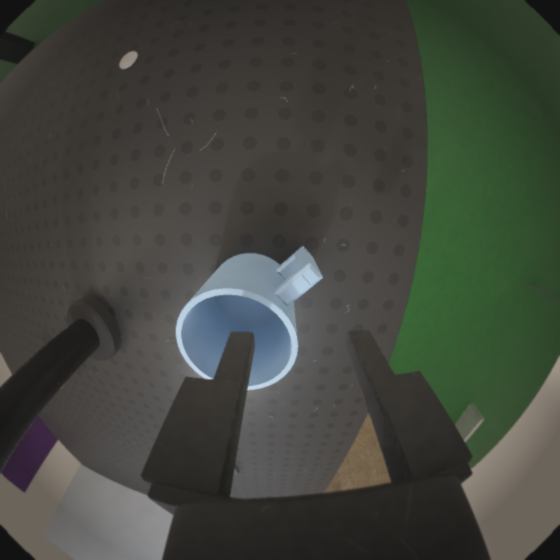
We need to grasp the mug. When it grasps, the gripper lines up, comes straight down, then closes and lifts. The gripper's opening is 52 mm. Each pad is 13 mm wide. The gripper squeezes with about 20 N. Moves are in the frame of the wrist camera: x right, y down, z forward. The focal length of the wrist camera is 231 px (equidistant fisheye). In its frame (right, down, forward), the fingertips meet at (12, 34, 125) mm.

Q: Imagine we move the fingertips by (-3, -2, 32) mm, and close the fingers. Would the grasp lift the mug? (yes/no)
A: yes

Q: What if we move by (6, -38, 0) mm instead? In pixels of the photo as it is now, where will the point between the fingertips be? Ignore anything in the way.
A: (311, 272)

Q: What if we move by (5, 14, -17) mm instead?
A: (312, 375)

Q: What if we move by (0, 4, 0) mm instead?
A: (300, 346)

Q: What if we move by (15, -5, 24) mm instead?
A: (320, 323)

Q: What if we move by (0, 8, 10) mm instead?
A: (299, 348)

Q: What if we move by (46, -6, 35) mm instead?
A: (359, 318)

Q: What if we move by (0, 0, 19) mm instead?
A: (298, 333)

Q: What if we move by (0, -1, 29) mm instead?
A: (297, 329)
